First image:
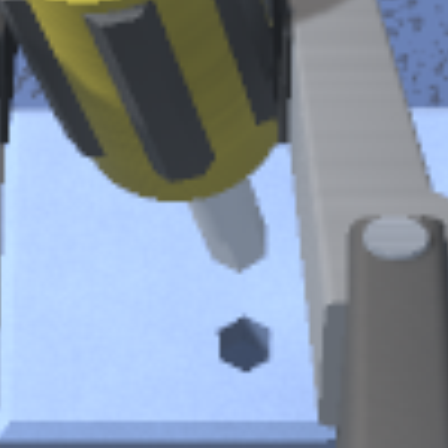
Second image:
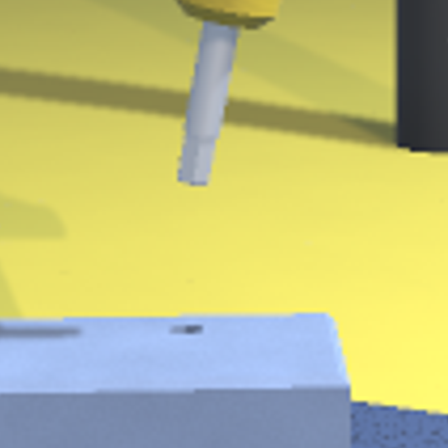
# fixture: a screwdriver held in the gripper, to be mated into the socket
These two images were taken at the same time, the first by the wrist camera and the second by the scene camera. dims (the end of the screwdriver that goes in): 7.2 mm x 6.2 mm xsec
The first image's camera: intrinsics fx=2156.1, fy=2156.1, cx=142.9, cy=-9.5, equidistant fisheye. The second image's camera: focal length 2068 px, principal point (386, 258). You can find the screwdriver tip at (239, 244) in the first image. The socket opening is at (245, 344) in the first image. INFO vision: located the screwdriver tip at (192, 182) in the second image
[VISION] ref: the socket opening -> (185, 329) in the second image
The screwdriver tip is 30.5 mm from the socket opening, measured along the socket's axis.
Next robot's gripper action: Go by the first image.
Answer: Tilt the screwdriver's top 11° right, pivoting on its tip. Move the screwdriver 2 mm right. Then guide it straight in.
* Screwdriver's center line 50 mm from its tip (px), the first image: (155, 36)
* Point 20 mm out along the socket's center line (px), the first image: (252, 284)
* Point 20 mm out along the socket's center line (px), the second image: (183, 233)
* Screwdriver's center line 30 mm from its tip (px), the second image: (219, 34)
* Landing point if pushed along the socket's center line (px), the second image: (194, 330)
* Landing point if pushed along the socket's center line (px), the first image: (230, 340)

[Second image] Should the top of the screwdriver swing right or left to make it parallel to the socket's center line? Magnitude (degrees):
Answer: Left, 11°
